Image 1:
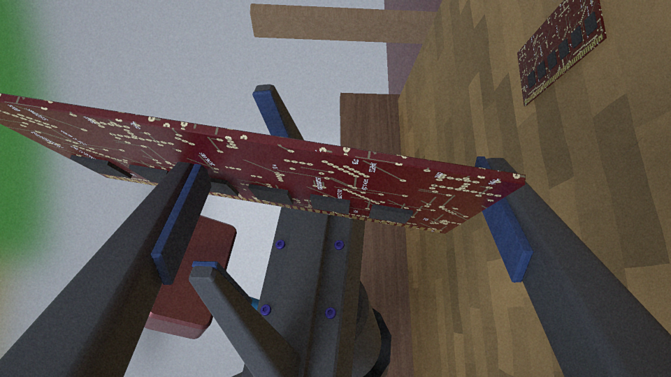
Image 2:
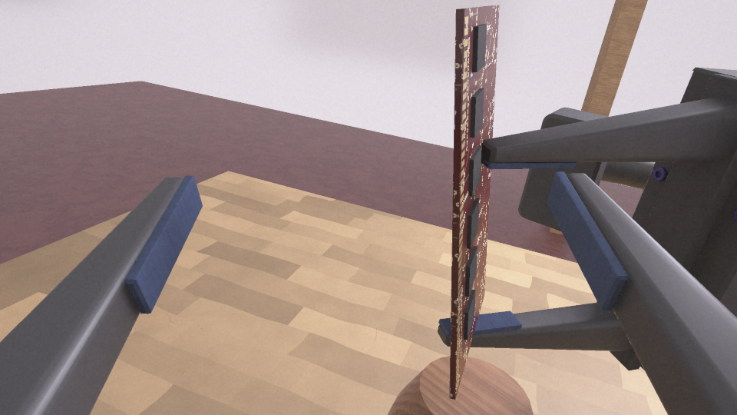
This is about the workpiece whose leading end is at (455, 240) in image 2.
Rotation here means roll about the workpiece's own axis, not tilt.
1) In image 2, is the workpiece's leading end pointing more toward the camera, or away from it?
Toward
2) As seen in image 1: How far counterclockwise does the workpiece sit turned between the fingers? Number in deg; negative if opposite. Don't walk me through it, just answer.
-10
